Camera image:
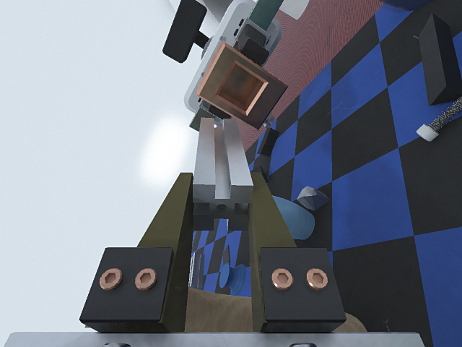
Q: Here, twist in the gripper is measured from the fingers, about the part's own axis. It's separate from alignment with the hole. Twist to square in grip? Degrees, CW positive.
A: -4°

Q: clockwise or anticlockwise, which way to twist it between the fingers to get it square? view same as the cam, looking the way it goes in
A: anticlockwise

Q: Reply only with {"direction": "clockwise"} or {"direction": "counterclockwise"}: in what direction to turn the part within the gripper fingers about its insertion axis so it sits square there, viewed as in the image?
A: {"direction": "counterclockwise"}

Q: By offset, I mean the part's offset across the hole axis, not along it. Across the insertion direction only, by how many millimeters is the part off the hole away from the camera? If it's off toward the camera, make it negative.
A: +18.9 mm

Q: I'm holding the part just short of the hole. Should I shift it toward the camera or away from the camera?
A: I should shift it toward the camera.

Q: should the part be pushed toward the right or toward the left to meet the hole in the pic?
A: toward the right

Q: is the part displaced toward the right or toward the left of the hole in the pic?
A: toward the left

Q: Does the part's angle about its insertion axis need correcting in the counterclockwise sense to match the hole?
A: No.

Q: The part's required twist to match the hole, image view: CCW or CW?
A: CW

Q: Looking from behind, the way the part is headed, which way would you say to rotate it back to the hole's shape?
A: Clockwise.
